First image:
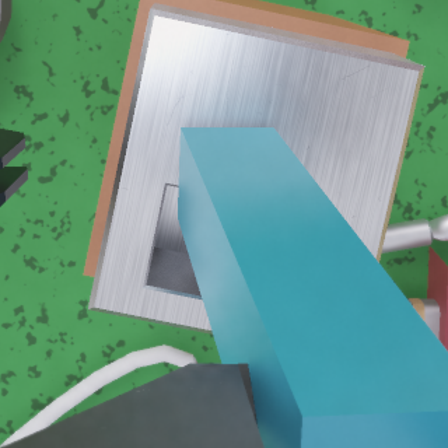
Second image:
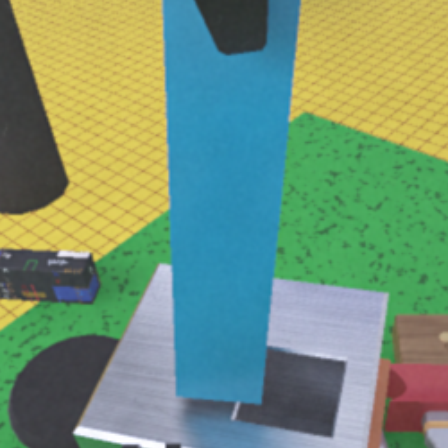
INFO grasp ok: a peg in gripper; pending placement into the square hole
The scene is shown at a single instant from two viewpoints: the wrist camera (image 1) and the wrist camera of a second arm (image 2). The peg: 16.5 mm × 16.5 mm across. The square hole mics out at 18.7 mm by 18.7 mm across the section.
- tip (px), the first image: (225,172)
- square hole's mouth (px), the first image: (207,246)
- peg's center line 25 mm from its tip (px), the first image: (251,224)
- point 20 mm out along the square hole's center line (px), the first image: (210,283)
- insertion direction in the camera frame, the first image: [-0.02, -0.08, 1.00]
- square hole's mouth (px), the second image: (291,387)
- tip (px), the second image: (222,370)
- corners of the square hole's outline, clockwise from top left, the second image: (256,345), (345,359), (331,435), (234,418)
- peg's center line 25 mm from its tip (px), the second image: (226,270)
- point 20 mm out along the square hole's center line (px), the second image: (291,319)
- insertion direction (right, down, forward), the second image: [0.07, 0.67, 0.74]
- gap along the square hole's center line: 2 mm
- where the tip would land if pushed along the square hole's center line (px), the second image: (223,375)
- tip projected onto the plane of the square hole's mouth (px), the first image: (224,170)

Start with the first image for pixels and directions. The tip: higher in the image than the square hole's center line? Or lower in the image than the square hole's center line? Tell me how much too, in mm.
higher, 14 mm

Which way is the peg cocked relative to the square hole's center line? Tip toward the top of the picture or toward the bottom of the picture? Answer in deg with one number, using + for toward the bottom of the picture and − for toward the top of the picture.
-6

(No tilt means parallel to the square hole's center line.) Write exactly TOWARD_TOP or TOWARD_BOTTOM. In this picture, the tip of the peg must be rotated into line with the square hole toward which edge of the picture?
TOWARD_BOTTOM

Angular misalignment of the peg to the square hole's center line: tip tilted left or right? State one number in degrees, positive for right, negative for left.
-7

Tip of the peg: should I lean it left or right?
Right.

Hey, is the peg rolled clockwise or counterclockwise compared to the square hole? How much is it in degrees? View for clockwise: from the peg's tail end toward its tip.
counterclockwise, 10°

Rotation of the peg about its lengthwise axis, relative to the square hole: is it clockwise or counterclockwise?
counterclockwise

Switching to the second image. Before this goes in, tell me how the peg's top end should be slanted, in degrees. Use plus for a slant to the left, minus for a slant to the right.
+6°

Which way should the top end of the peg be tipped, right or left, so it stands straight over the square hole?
It should be tipped left.
